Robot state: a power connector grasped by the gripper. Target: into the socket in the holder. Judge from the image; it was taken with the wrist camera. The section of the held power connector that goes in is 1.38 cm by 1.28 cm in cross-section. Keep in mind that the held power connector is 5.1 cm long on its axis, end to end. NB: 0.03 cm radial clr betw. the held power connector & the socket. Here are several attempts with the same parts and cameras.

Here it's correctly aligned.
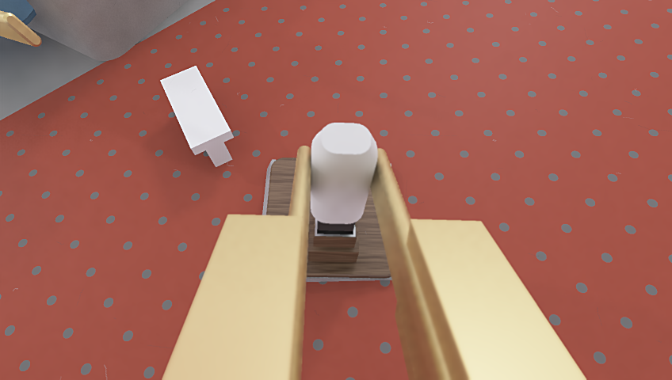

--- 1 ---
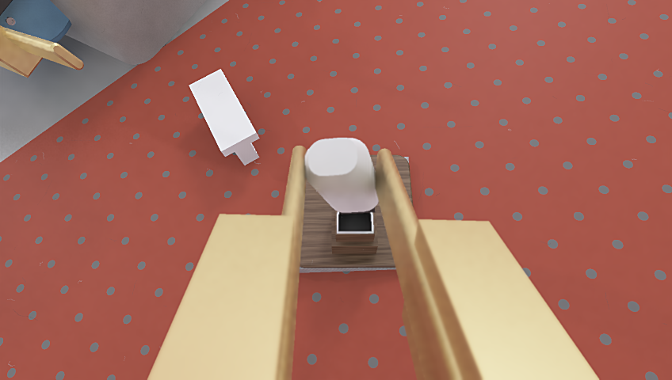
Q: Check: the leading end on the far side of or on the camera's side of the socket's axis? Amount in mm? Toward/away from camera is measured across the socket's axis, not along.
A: Far side, 2 mm
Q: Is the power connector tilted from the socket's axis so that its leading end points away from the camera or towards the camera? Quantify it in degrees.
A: Away, 11°
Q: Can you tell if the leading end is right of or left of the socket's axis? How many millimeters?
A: Right, 1 mm
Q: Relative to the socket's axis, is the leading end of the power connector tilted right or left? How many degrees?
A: Right, 9°
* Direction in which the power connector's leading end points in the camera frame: [0.19, 0.26, 0.95]

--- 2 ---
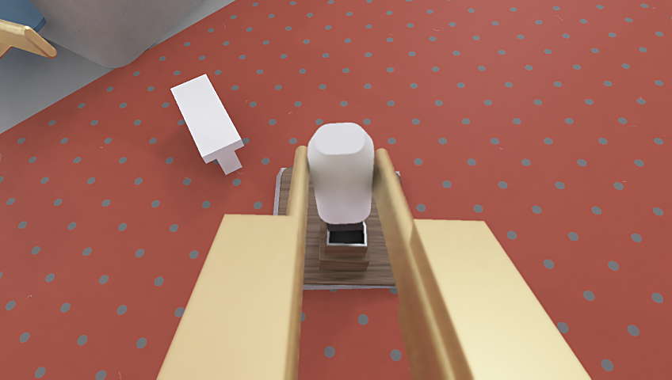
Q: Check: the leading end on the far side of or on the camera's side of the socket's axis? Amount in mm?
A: Far side, 2 mm
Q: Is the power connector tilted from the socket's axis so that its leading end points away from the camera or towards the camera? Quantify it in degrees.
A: Away, 1°
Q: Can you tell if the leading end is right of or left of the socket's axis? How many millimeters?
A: Left, 2 mm
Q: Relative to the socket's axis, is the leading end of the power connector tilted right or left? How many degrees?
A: Right, 6°
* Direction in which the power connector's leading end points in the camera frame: [0.05, 0.50, 0.86]

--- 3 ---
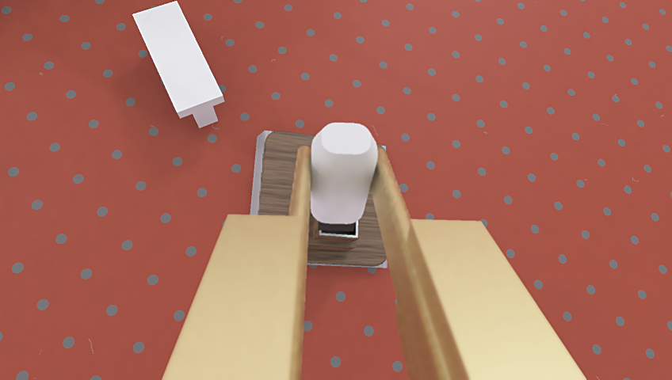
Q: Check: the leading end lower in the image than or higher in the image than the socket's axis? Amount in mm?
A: 0 mm
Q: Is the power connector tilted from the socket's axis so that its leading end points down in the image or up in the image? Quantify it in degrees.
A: Down, 14°
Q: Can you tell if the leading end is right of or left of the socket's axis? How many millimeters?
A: Left, 2 mm
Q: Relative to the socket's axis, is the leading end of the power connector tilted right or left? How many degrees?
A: Right, 11°
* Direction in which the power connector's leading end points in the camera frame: [-0.06, 0.50, 0.86]

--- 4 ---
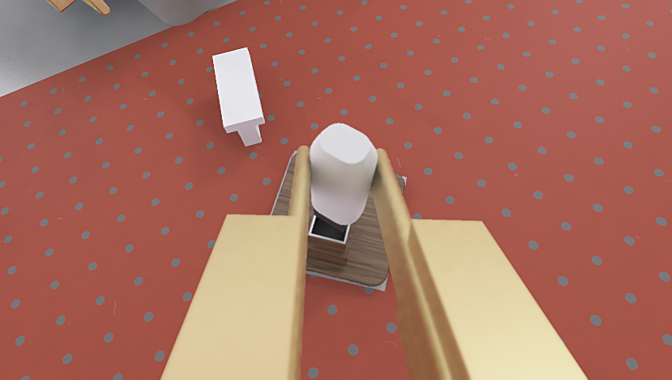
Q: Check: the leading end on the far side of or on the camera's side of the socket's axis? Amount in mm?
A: 0 mm
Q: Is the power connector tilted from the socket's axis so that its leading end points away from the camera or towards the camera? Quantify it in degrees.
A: 0°
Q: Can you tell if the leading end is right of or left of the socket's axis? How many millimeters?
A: Right, 2 mm
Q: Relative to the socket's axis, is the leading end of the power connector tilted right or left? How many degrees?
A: 0°
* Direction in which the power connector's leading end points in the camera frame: [-0.04, 0.44, 0.90]

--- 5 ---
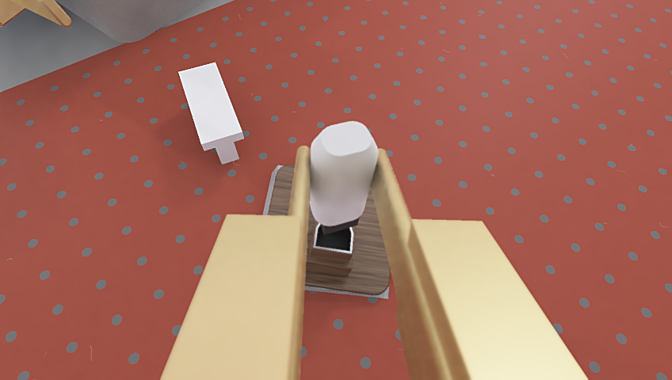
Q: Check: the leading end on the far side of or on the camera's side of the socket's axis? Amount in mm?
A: Far side, 2 mm
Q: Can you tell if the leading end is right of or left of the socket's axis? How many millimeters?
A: Left, 2 mm
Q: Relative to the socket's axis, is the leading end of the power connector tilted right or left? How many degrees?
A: Right, 5°
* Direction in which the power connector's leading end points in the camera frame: [-0.06, 0.50, 0.86]

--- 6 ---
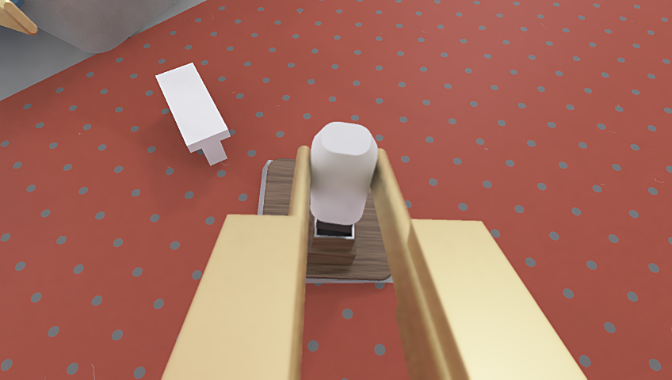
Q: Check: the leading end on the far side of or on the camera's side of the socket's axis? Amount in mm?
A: 0 mm
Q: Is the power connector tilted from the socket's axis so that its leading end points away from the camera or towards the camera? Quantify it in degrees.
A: Away, 1°
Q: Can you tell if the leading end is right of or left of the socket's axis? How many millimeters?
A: 0 mm
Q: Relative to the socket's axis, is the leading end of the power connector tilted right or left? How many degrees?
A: Right, 3°
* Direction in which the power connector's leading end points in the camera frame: [-0.06, 0.50, 0.86]

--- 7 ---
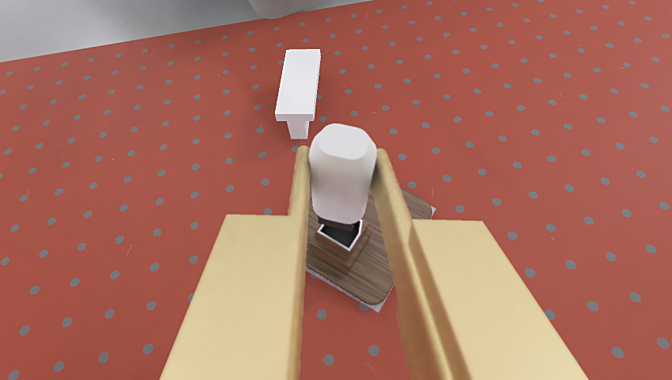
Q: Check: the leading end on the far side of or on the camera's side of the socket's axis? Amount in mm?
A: 0 mm
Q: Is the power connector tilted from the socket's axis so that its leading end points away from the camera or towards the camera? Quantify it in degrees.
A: Away, 2°
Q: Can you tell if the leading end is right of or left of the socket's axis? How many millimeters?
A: Left, 2 mm
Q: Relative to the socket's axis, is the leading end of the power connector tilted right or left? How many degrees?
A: Right, 1°
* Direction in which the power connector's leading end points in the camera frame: [-0.02, 0.46, 0.89]
